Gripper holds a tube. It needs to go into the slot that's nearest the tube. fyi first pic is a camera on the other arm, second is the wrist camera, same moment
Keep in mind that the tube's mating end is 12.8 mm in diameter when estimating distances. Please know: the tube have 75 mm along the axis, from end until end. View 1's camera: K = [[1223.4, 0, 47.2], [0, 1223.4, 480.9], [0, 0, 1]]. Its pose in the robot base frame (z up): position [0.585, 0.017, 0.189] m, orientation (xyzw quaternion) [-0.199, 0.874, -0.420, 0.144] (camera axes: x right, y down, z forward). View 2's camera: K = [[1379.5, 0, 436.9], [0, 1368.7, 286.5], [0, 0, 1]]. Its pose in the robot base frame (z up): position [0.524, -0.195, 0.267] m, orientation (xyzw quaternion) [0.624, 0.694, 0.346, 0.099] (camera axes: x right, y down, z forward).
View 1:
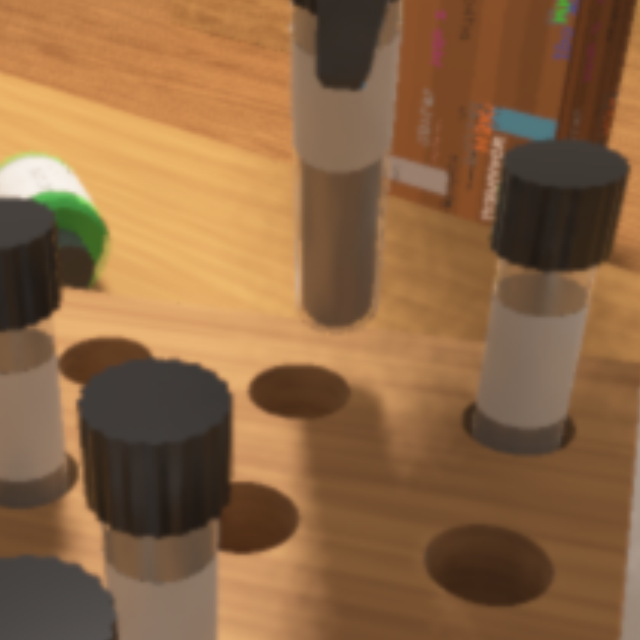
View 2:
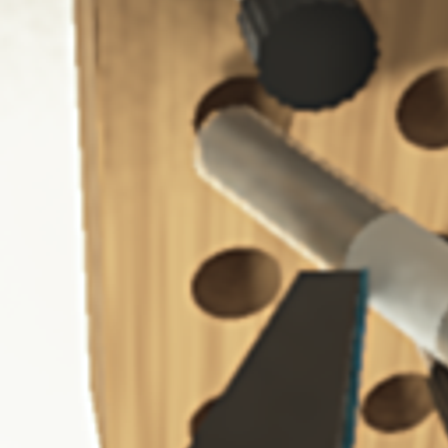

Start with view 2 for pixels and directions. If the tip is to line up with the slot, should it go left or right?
right

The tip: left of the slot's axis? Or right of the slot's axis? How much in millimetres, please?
left, 3.9 mm

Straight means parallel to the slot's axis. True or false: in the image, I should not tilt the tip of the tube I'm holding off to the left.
True

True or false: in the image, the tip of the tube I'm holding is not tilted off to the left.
False

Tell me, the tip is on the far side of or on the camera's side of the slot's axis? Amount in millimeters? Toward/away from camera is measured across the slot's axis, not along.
camera's side, 5.7 mm
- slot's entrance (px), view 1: (298, 390)
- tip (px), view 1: (336, 305)
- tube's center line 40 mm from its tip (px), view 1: (342, 118)
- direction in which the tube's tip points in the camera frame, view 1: [0.18, 0.48, 0.86]
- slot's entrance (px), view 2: (243, 119)
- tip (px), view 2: (225, 142)
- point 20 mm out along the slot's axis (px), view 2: (269, 187)
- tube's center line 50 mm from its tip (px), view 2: (444, 300)
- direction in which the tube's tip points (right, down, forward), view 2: [-0.66, -0.47, 0.59]
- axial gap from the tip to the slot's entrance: 13.2 mm
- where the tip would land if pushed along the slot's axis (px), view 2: (210, 98)
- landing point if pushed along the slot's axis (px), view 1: (331, 376)

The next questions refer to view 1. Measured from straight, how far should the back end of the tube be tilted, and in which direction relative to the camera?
23.8°, away from the camera

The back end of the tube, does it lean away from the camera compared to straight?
No
